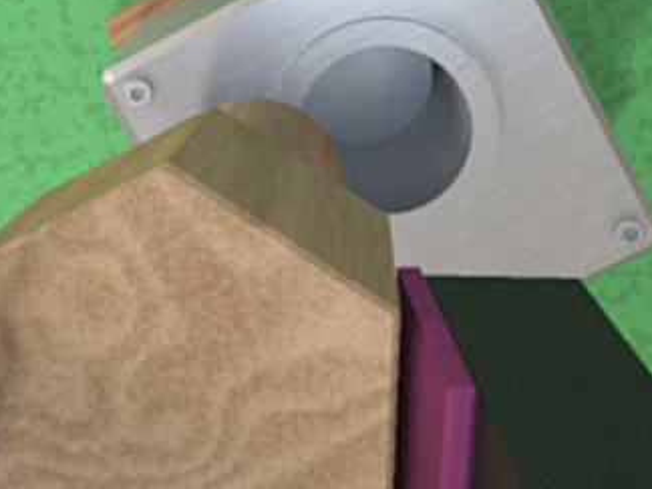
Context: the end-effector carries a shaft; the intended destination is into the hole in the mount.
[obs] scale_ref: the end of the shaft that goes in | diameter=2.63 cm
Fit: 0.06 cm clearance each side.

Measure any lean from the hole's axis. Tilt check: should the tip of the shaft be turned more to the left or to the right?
left
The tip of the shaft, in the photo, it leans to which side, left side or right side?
right
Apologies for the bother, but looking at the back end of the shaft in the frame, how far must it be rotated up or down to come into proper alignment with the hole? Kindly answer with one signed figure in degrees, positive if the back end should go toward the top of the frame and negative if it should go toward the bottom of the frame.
-4°
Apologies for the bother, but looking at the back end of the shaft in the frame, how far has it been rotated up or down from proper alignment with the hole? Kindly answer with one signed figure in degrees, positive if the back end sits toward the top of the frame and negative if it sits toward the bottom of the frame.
+4°
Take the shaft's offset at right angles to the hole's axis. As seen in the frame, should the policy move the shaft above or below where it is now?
Above
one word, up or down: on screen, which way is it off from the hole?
down
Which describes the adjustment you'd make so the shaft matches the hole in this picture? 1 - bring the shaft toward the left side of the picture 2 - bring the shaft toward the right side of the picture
2
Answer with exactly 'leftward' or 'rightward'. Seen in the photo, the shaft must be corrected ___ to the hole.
rightward
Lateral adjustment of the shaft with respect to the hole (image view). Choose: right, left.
Right
